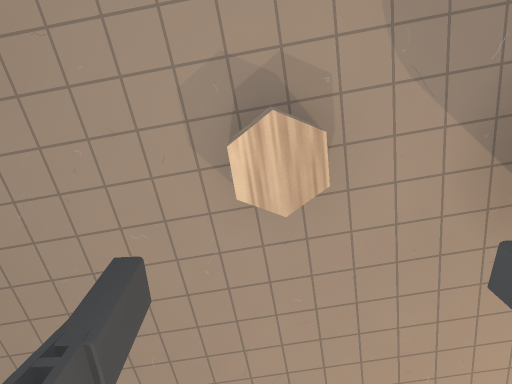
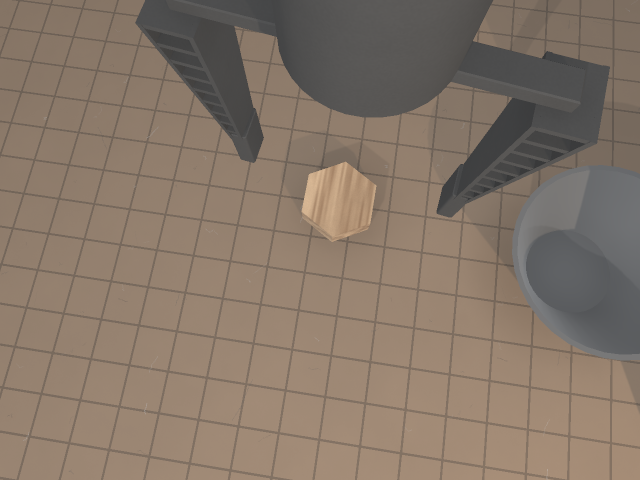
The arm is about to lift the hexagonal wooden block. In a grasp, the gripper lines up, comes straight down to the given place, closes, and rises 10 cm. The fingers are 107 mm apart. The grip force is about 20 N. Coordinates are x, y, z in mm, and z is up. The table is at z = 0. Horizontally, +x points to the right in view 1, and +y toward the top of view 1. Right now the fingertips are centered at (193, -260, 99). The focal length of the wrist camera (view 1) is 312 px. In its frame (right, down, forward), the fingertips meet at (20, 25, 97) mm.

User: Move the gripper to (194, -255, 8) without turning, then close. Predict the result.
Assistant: It's held firmly, and lifts cleanly.

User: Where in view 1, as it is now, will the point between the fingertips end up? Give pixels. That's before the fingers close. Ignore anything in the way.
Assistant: (289, 173)
